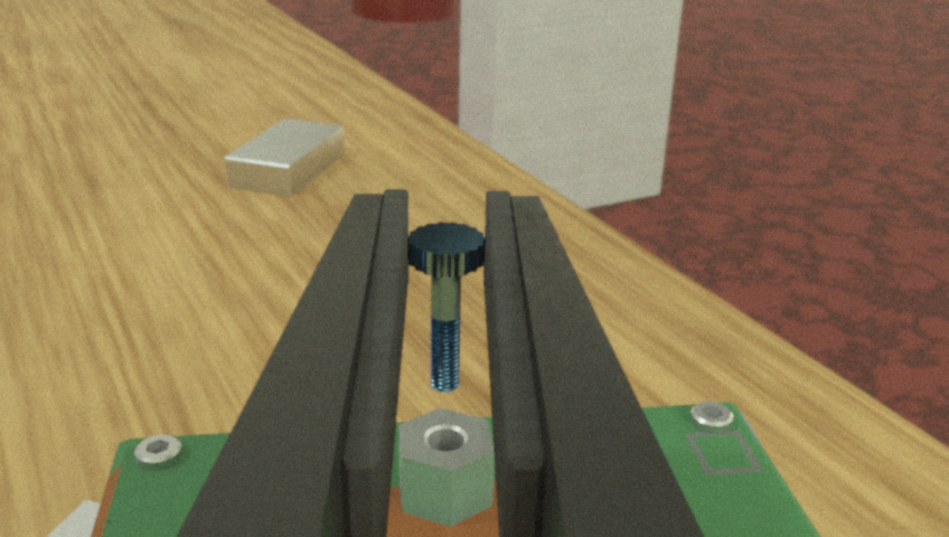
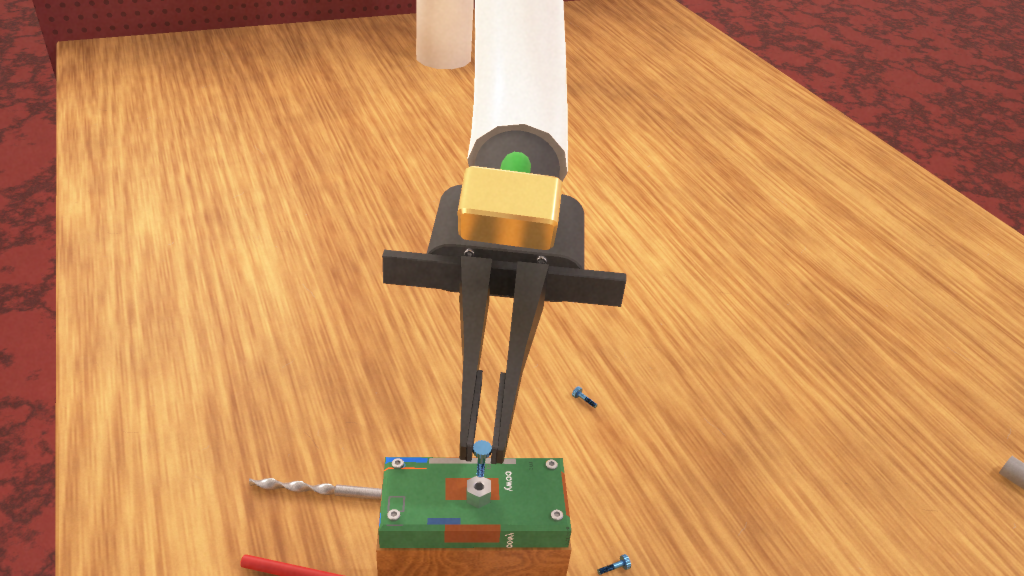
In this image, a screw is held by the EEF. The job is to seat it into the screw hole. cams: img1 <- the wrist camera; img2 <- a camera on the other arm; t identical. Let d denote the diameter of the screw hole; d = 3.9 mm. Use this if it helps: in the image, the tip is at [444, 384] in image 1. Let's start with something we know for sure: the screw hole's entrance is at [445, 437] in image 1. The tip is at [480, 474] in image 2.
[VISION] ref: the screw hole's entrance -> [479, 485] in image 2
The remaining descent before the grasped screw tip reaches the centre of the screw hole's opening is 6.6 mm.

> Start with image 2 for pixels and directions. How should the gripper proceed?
It's lined up and straight, so push it straight in.
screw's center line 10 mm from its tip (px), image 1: [445, 296]
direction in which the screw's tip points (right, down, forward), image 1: [-0.02, 0.89, 0.45]
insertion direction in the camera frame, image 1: [-0.02, 0.89, 0.45]
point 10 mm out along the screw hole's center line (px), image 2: [480, 469]
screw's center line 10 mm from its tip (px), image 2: [481, 458]
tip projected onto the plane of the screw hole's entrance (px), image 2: [479, 485]
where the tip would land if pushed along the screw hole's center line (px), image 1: [444, 438]
